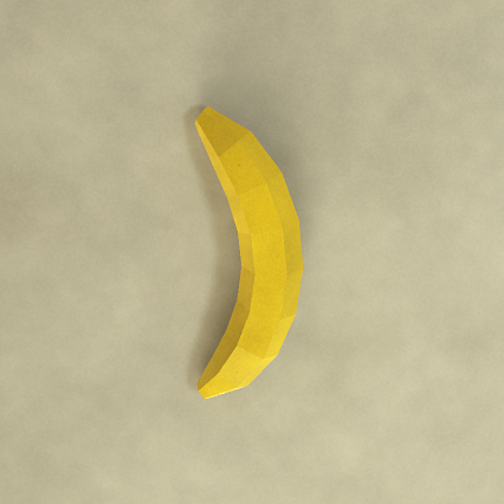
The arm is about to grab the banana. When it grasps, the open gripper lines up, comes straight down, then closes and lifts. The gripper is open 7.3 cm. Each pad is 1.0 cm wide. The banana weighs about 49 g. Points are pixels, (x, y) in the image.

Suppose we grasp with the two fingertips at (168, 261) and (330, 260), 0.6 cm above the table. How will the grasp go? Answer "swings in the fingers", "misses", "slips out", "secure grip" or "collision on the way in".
secure grip
